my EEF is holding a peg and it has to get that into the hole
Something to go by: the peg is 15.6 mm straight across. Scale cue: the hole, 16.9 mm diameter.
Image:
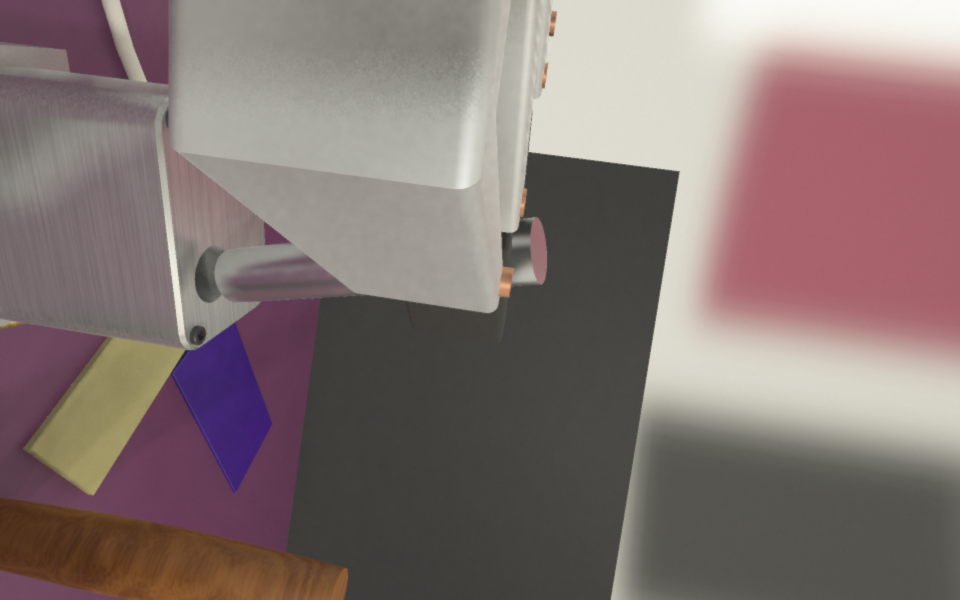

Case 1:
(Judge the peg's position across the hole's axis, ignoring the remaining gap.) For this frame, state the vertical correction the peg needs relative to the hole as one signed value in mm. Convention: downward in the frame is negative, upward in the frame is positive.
-1 mm
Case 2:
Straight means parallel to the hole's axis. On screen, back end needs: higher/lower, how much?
Lower, 10°
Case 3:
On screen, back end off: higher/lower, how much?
Higher, 10°
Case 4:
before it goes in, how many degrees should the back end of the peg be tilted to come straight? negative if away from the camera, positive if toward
-16°
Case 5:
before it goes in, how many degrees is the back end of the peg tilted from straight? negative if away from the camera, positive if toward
+16°
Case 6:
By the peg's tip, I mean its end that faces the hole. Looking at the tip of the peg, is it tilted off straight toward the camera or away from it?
Away
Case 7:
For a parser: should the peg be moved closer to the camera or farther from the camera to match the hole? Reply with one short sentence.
It should be moved farther from the camera.
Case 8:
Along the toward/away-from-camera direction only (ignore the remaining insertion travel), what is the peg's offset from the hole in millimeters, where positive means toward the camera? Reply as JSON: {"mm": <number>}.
{"mm": 1}
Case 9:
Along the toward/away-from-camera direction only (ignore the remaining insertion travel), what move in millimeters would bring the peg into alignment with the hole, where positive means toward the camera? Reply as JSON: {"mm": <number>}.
{"mm": -1}
